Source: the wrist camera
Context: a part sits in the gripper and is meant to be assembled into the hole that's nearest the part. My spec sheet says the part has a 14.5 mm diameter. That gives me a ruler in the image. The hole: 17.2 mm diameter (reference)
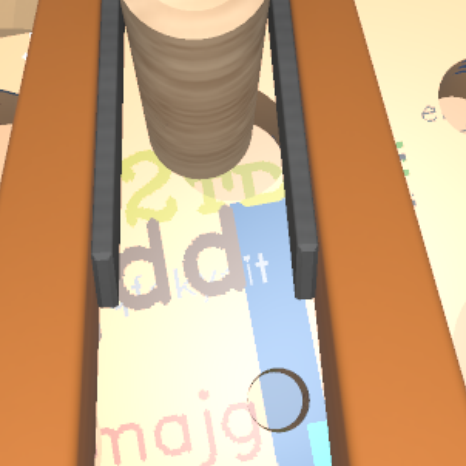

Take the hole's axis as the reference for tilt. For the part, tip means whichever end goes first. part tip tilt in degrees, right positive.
-2

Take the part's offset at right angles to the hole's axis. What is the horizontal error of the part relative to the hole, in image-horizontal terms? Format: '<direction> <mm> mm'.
left 4.2 mm

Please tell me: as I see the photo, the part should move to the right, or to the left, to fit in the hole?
To the right
